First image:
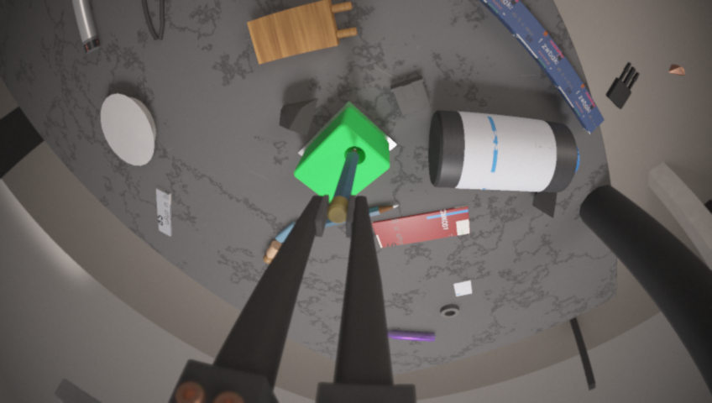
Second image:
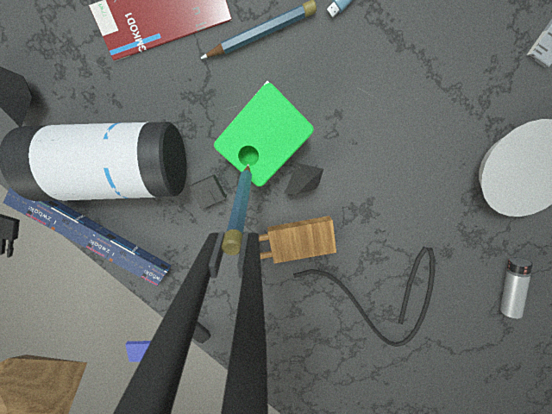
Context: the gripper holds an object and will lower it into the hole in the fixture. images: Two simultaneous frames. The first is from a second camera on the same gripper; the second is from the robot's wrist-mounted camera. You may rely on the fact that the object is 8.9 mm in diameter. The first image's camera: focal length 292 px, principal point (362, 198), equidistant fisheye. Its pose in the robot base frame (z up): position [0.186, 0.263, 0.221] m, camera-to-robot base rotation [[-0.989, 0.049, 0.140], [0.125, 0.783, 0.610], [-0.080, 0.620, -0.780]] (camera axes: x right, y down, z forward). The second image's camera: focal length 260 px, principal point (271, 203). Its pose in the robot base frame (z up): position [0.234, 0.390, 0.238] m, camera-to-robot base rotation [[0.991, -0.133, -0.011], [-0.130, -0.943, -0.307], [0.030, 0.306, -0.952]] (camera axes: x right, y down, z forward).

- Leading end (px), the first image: (354, 149)
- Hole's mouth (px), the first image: (354, 155)
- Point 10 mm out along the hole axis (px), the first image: (353, 162)
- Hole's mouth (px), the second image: (248, 155)
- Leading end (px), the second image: (248, 164)
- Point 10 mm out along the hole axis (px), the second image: (247, 157)
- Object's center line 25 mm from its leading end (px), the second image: (245, 179)
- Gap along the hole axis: 2.0 mm
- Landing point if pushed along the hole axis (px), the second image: (248, 164)
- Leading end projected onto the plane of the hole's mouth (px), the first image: (355, 148)

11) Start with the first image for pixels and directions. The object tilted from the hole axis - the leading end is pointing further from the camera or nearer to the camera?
Further

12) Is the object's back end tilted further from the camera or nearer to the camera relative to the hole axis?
Nearer

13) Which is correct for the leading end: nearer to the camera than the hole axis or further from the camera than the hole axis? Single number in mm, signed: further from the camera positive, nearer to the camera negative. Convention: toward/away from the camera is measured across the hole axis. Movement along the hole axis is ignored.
-6.4

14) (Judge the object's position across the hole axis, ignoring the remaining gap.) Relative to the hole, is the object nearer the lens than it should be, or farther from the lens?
Nearer

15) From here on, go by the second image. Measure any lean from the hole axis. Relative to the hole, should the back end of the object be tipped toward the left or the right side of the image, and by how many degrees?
Toward the right side, 2 degrees

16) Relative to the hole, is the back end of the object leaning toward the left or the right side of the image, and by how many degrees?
Toward the left side, 2 degrees
